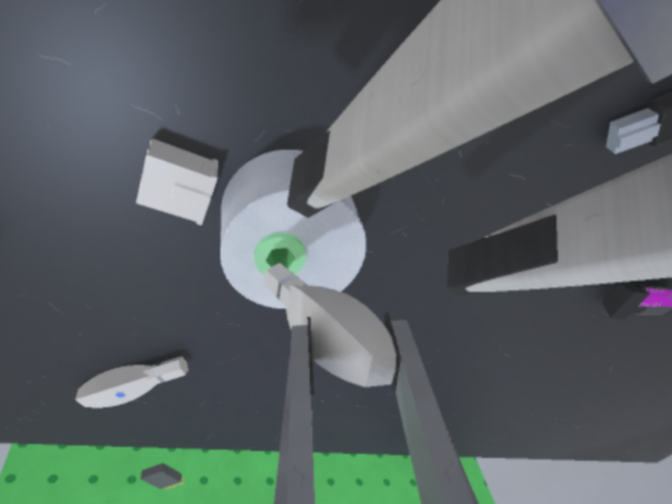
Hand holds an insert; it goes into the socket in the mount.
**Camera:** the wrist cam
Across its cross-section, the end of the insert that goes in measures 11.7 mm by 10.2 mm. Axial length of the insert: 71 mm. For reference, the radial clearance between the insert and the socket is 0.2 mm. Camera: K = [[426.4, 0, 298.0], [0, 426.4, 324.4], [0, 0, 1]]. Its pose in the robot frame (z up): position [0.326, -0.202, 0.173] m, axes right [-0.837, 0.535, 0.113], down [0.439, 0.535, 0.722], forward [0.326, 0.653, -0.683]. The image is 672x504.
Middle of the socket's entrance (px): [280, 259]
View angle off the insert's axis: 29°
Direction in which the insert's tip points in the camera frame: [-0.41, -0.41, 0.81]
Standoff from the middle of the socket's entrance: 11 mm
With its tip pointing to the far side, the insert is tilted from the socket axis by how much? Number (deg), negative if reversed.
18
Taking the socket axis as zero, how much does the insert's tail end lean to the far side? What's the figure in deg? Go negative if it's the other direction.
-18
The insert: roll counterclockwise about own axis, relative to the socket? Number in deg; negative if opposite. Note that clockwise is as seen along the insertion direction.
12
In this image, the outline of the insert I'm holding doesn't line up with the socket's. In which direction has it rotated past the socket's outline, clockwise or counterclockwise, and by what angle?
Counterclockwise, 12°.
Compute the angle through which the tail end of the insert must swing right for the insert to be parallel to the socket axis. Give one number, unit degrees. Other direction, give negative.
-19
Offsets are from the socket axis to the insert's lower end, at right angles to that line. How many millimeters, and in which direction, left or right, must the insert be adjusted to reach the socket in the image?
2 mm, right
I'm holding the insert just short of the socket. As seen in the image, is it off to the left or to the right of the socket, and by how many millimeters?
To the left, 2 mm
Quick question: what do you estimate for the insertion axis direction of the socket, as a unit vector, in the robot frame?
[0.00, 0.00, -1.00]
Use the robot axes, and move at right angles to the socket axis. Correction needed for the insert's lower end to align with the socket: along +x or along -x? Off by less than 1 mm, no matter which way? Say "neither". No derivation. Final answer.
-x
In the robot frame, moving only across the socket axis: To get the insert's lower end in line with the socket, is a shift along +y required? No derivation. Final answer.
Yes
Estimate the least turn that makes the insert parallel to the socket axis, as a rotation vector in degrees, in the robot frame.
[-6, 25, 0]
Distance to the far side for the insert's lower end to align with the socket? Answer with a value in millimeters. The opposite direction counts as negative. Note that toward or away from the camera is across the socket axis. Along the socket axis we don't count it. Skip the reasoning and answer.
0
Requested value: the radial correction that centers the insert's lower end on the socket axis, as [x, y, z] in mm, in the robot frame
[-2.0, 1.0, 0.0]
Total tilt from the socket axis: 26°
